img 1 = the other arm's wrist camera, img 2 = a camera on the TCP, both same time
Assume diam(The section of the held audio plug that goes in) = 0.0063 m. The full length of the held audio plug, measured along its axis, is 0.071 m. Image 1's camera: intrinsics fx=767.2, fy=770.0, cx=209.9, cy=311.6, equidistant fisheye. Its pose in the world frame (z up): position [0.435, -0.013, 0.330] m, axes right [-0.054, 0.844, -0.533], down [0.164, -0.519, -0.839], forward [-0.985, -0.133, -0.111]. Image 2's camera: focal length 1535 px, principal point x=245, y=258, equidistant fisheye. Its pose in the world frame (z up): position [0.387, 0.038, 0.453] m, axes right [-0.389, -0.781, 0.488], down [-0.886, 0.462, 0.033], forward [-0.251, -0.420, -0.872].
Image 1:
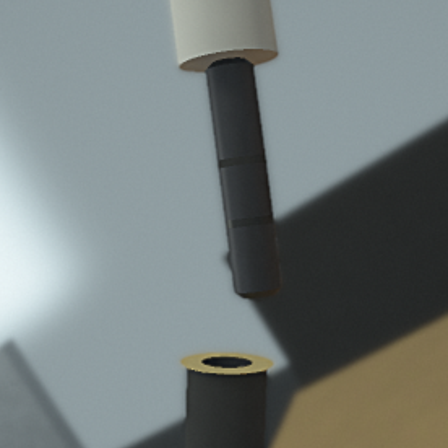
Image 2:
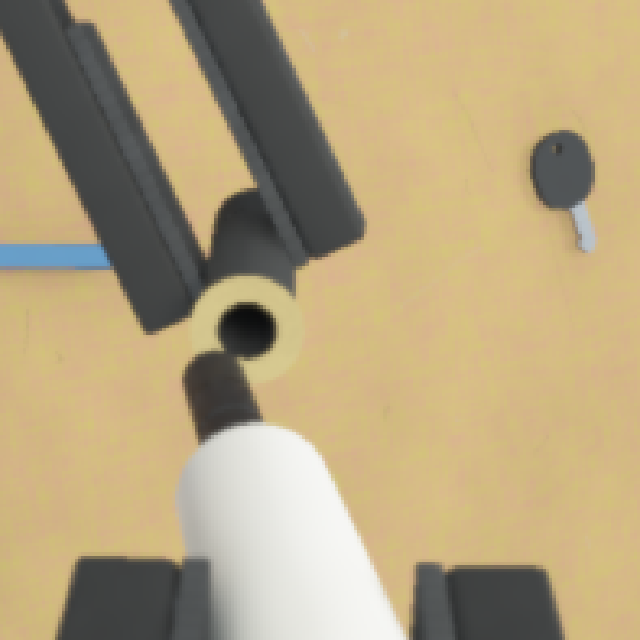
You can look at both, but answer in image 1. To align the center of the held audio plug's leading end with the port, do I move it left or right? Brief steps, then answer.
Tip at x=258, y=296, port at x=227, y=362
Gap along the axis ≈ 8.5 mm
Pushed straight in, it lands at x=256, y=362
Its miss has a component of 29.8 px right
Scale that way ≈ 7.81 px/mm
Offset = 29.8 / 7.81 = 3.8 mm
=> Left
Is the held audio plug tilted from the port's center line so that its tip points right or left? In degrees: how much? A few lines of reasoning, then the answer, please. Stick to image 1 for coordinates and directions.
Tip at x=258, y=296
30 mm back along its center line: x=228, y=61
If it were straight, that would be at x=264, y=57
The difference has a component of 35.7 px left
At about 7.98 px/mm, that's 35.7 / 7.98 = 4.5 mm
Its back end leans asin(4.5 / 30) = 9° that way, so its tip points right
=> 9° right
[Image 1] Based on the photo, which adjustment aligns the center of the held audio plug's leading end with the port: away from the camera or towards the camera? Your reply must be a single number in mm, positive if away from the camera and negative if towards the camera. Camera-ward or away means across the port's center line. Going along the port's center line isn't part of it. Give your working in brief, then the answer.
Image 1: tip at x=258, y=296, port at x=227, y=362
Image 2: tip at x=212, y=376, port at x=247, y=330
Let g be the gap along the axis, d the offset away from image 1's camera, and s the offset to the right in image 1
s ≈ 3.8 mm
In image 1 it looks 8.3 mm out along the axis: 0.97 g + 0.23 d = 8.3
In image 2 it looks 4.8 mm out along the axis: 0.33 g + 0.84 d + 0.42 s = 4.8
Solving: g = 8.4 mm, d = 0.5 mm
=> -0.5
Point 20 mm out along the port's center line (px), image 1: x=230, y=204
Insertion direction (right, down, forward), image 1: [-0.02, 0.99, 0.17]
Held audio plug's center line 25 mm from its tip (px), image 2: x=245, y=473
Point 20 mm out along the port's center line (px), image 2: x=242, y=400
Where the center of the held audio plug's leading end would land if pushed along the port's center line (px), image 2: x=215, y=348
